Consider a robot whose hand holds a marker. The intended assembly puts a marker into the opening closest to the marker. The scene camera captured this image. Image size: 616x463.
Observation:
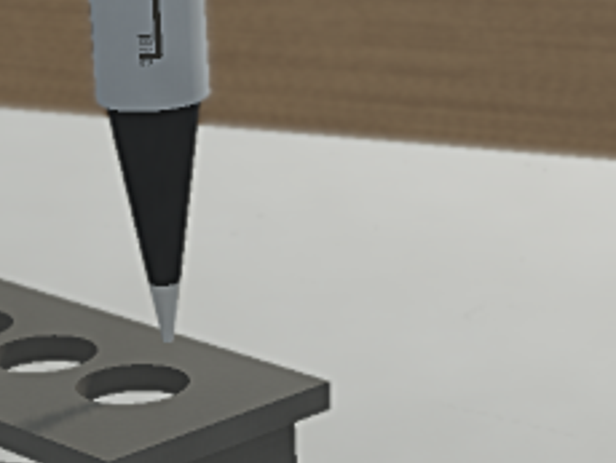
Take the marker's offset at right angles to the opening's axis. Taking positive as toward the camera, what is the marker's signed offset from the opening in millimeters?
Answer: -1.6 mm
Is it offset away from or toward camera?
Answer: Away
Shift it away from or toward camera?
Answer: Toward
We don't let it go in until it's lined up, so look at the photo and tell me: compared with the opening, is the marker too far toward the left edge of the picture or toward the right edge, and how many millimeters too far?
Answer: Toward the right edge, 4.2 mm
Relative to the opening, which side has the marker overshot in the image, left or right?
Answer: Right
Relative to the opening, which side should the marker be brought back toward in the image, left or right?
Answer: Left
